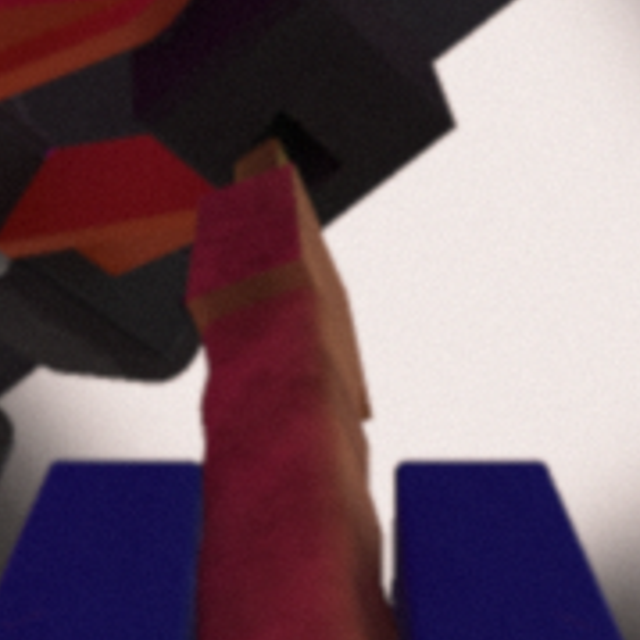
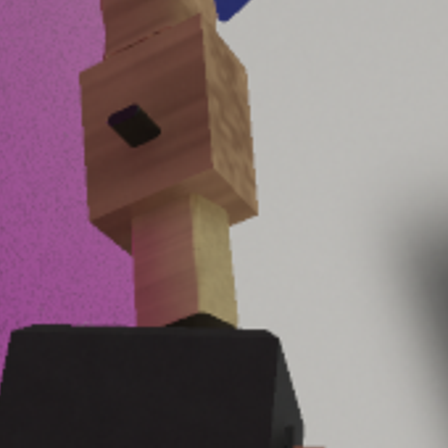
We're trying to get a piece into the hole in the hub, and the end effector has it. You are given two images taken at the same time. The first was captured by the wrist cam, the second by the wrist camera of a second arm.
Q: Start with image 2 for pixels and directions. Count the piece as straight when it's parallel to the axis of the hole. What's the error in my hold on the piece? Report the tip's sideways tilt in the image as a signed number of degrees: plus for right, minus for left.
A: 10°
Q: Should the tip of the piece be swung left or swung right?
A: It should be swung left.
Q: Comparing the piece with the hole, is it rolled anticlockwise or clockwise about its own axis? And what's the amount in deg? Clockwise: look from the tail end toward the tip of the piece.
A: clockwise, 21°
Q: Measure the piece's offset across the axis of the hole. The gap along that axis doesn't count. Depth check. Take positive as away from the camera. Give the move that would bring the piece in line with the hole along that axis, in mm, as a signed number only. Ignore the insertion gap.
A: +4
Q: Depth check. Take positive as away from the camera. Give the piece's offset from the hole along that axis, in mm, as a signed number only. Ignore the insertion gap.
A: -4
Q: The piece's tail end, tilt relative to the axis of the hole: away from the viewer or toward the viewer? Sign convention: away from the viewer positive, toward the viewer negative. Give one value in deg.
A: 8
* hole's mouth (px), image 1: (296,155)
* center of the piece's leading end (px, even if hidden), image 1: (271,185)
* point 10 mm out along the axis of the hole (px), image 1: (307,214)
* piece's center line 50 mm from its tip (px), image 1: (289,488)
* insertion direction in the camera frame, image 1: [-0.11, -0.49, 0.87]
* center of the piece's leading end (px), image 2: (183,334)
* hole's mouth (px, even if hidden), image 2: (186,361)
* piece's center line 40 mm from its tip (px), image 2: (160,30)
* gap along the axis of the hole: 1 mm
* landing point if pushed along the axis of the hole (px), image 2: (181,345)
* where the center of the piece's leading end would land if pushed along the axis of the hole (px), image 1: (270,179)
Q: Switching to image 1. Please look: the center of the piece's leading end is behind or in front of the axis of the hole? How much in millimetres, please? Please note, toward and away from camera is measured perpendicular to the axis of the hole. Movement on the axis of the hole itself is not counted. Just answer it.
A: behind, 2 mm
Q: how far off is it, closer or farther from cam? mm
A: farther, 2 mm
